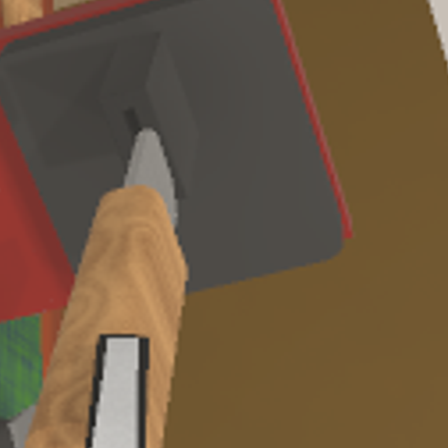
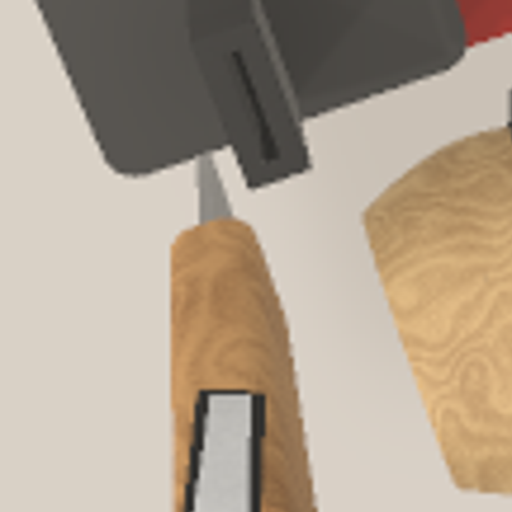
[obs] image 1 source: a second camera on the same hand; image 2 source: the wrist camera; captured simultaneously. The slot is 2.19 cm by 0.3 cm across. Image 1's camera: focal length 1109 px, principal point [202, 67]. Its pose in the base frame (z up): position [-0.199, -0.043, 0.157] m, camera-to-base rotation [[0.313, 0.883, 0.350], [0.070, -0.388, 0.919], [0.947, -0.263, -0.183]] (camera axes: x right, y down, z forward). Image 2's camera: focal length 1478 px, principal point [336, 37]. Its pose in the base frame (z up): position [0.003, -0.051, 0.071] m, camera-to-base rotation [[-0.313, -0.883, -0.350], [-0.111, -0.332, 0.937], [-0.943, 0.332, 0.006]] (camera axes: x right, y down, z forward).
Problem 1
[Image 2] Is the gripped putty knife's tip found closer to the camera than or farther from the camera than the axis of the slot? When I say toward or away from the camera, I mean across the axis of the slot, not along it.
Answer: farther
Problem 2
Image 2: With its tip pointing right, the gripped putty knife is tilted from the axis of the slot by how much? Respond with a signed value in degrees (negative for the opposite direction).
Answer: 0
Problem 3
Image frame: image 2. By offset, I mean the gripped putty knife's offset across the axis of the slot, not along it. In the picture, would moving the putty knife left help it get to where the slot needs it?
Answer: No
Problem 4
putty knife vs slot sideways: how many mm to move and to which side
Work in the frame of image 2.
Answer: 6.9 mm, right
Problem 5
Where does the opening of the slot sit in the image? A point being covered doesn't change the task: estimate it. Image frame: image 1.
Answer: [143, 149]
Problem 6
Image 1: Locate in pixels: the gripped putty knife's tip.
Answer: [162, 156]
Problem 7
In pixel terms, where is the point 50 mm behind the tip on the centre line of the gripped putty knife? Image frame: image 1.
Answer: [133, 286]
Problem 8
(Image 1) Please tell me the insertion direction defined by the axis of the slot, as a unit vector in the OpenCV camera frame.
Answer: [0.07, -0.39, 0.92]
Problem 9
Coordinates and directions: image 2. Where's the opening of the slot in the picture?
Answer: [252, 107]
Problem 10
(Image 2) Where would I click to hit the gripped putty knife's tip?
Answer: [220, 189]
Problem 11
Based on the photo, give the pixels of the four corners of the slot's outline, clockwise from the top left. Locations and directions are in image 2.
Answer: [223, 55], [239, 49], [280, 157], [264, 162]
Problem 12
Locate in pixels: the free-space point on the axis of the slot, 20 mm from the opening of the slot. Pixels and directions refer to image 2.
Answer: [259, 152]
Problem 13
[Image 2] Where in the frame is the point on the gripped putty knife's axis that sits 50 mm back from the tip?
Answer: [235, 348]
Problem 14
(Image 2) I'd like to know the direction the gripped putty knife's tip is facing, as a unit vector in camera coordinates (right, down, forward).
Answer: [-0.11, -0.33, 0.94]
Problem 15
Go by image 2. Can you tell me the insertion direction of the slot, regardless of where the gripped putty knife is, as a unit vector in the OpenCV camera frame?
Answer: [-0.11, -0.33, 0.94]
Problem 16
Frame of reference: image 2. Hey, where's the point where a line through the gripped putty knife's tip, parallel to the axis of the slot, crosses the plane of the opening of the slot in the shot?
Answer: [217, 147]
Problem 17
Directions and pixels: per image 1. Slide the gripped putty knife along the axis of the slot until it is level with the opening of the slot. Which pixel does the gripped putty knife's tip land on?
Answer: [169, 122]
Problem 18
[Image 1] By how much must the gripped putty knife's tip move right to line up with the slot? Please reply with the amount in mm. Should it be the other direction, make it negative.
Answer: -4.5
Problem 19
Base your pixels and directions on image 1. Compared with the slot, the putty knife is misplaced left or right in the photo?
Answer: Right
